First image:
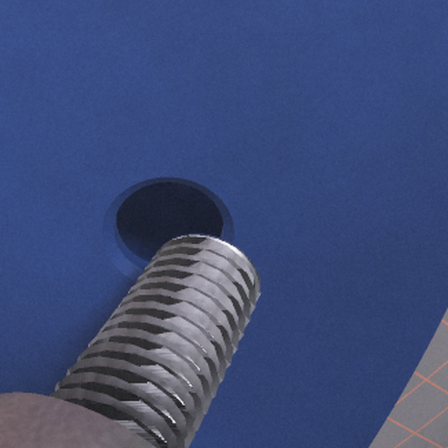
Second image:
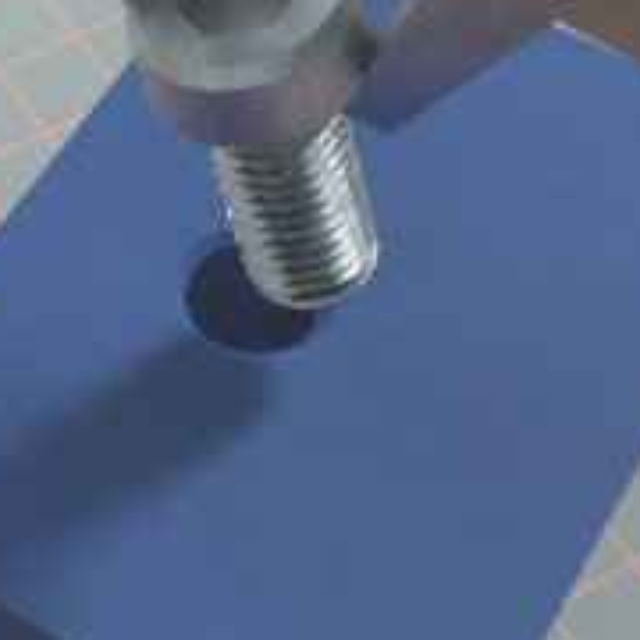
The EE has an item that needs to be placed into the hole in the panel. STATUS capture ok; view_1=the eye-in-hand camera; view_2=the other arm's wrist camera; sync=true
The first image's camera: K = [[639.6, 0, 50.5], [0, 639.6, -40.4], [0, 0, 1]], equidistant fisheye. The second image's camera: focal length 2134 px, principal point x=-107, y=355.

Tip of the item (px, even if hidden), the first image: x=206, y=277
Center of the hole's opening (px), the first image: x=167, y=235
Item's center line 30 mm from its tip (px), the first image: x=133, y=399
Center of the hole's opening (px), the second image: x=253, y=291
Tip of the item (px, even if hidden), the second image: x=312, y=259
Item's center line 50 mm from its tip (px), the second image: x=251, y=33
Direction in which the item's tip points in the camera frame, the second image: [0.31, 0.56, 0.77]
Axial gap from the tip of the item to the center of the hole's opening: 13.0 mm
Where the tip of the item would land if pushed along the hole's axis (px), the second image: x=299, y=309
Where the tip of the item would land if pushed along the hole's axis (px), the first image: x=207, y=239

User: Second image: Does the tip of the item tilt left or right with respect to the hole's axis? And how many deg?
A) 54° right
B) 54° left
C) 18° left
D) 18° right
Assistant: D

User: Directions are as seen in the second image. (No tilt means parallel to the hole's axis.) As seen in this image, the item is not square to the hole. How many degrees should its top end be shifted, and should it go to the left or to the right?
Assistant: 18 degrees, to the right

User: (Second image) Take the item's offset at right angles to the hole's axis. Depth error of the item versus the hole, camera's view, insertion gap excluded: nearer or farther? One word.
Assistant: nearer

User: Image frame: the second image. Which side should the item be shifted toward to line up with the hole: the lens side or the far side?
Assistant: the far side

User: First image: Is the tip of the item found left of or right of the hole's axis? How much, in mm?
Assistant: Right, 7.6 mm
